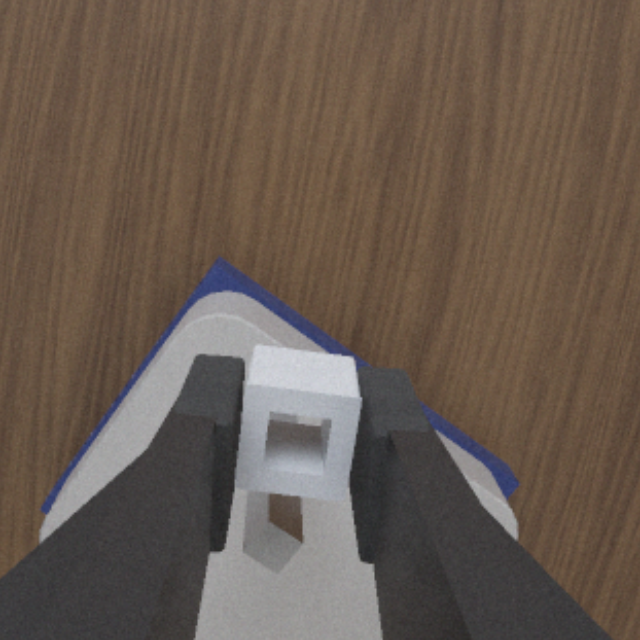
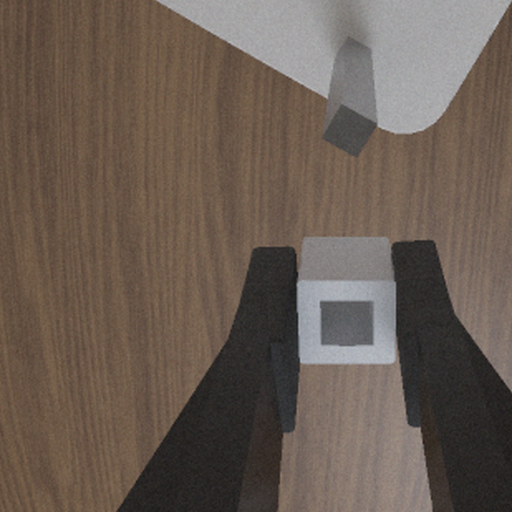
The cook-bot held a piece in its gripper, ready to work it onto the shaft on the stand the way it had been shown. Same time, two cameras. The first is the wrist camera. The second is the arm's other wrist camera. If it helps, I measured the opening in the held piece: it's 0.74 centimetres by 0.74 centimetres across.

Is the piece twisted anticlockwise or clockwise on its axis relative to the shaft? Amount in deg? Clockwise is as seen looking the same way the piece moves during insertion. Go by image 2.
Anticlockwise, 29°
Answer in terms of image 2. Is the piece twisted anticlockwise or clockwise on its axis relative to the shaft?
Anticlockwise
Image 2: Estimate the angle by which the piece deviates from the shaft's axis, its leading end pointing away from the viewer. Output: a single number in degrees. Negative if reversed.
2
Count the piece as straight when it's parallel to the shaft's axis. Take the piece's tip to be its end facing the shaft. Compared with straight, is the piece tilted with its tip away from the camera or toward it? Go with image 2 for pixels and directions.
It's tilted with its tip away from the camera.
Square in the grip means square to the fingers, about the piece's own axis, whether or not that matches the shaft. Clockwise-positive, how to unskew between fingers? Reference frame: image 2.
-3°
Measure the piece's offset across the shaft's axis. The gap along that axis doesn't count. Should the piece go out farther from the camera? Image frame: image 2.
No
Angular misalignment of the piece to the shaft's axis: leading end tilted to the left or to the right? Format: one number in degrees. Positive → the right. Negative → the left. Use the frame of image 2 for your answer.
-1
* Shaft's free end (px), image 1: (272, 547)
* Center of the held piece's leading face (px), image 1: (297, 397)
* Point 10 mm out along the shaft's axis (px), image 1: (272, 580)
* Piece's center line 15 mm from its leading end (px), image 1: (296, 440)
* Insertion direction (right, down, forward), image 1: [-0.02, -0.21, 0.98]
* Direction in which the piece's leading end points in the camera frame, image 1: [0.01, -0.25, 0.97]
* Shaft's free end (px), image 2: (349, 131)
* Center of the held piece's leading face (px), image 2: (346, 275)
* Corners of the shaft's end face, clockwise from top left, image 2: (341, 103), (377, 123), (357, 158), (321, 138)
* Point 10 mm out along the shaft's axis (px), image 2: (348, 152)
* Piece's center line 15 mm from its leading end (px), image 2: (346, 319)
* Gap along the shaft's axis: 1.7 mm
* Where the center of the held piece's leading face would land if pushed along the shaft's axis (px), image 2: (346, 270)
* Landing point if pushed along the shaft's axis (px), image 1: (297, 394)
